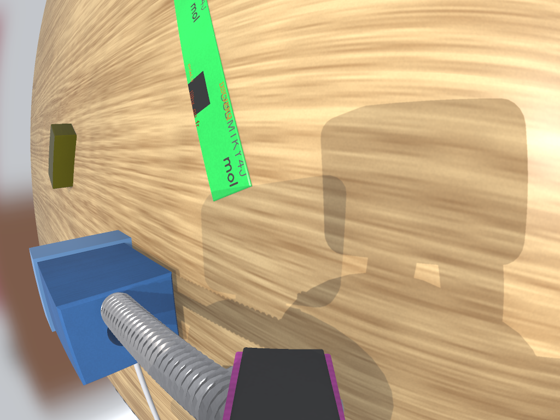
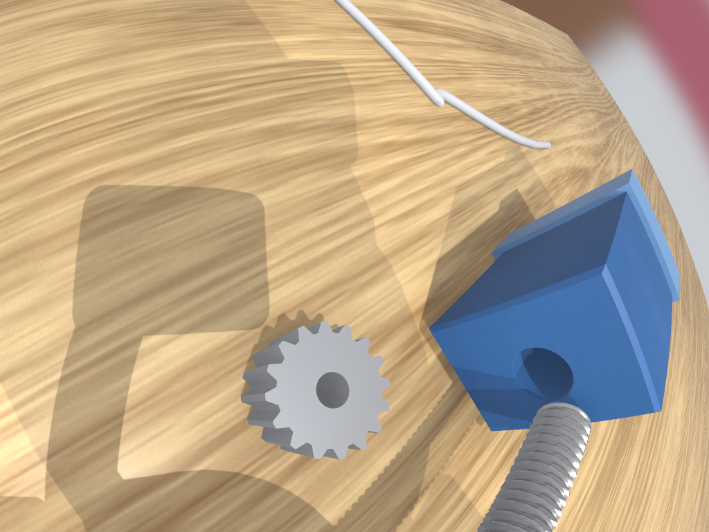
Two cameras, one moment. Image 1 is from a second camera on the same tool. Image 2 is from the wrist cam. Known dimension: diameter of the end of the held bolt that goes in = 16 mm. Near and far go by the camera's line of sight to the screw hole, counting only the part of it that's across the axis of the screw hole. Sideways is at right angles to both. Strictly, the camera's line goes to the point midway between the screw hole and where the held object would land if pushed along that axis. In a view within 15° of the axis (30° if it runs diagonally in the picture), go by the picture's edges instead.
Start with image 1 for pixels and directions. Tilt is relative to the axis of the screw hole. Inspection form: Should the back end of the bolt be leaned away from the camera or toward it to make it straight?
The back end should be leaned 4.5° away from the camera.
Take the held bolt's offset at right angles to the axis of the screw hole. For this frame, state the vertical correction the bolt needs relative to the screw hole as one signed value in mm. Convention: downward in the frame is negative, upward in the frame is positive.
-3.5 mm
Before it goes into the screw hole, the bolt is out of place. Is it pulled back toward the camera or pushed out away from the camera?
Pulled back
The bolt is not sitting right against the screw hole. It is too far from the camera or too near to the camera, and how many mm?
Too near to the camera, by 12.8 mm.
